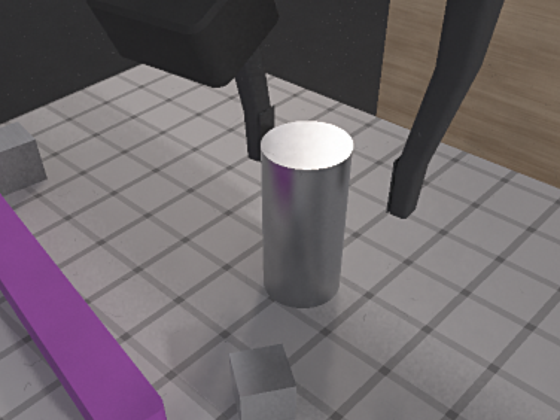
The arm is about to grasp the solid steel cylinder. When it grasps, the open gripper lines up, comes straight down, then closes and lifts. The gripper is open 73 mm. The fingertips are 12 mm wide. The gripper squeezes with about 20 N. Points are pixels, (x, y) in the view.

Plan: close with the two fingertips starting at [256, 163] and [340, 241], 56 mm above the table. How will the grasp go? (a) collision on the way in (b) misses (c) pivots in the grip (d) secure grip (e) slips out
d
